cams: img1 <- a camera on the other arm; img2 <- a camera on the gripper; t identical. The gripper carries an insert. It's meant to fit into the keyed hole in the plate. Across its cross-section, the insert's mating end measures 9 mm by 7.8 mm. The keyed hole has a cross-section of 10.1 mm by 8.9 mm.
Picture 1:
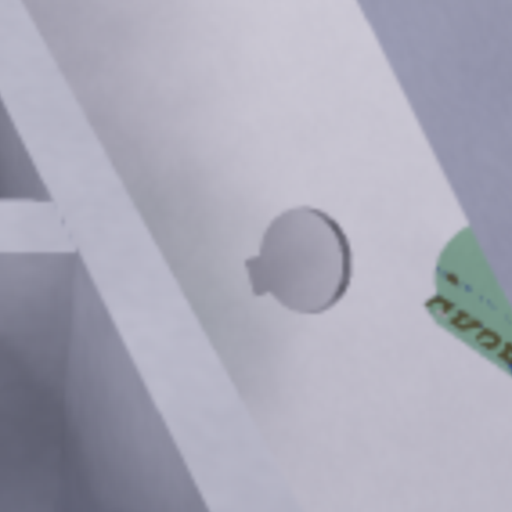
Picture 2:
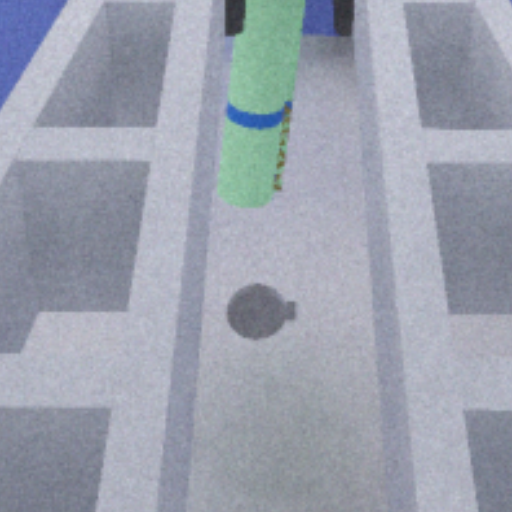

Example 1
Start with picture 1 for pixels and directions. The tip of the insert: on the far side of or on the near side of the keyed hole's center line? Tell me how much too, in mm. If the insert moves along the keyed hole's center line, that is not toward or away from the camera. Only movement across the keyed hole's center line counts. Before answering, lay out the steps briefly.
Picture 1: leading end at (480, 271), keyed hole at (306, 260)
Picture 2: leading end at (245, 192), keyed hole at (256, 311)
Let g be the gap along the axis, d the offset away from picture 1's camera, and s the offset downward in picture 1
s ≈ 1.1 mm
In picture 1 it looks 12.9 mm out along the axis: 0.5 g + 0.86 d = 12.9
In picture 2 it looks -1.3 mm across the axis (right is positive): -0.96 d + 0.29 s = -1.3
Solving: g = 22.9 mm, d = 1.7 mm
Answer: 1.7 mm to the far side
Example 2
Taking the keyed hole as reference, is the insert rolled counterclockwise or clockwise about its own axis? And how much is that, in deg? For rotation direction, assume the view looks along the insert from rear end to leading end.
26° counterclockwise
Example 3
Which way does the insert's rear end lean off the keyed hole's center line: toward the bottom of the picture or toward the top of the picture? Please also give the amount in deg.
21° down
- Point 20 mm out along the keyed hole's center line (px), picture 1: (439, 257)
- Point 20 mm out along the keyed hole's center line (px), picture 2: (255, 215)
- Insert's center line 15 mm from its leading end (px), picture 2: (257, 88)
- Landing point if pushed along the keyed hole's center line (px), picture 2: (247, 301)
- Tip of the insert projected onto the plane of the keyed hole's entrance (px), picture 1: (324, 272)
